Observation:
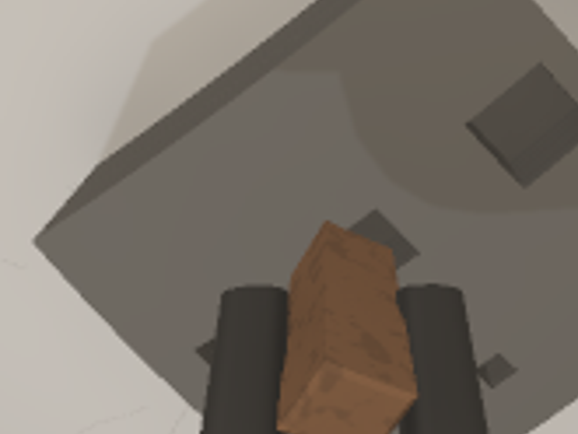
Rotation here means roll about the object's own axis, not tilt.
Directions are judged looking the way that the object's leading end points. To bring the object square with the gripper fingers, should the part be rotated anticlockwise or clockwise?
Anticlockwise
